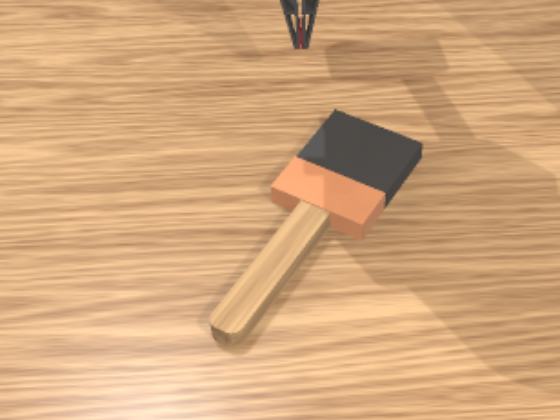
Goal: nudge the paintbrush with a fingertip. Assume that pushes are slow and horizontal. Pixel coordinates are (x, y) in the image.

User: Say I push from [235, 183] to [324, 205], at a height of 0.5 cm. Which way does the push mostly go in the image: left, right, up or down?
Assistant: right

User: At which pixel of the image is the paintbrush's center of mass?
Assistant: [322, 205]

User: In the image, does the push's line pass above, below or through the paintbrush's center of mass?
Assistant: Through it

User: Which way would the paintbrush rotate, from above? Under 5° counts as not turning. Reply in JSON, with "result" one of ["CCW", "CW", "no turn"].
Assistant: {"result": "no turn"}
